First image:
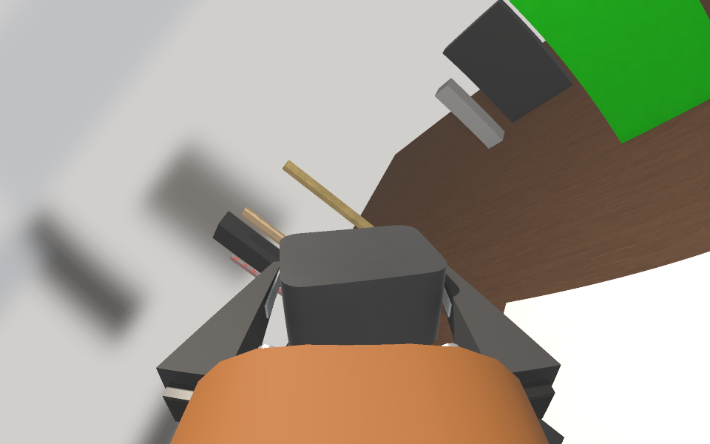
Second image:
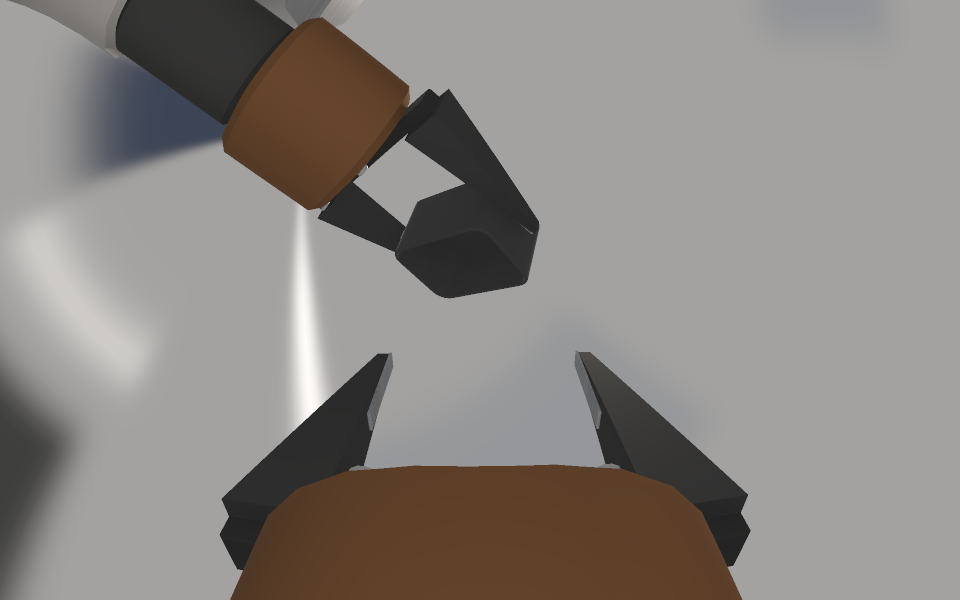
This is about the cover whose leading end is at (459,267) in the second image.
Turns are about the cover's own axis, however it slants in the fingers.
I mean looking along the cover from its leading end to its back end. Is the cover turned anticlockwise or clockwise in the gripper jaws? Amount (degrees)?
Clockwise, 11 degrees
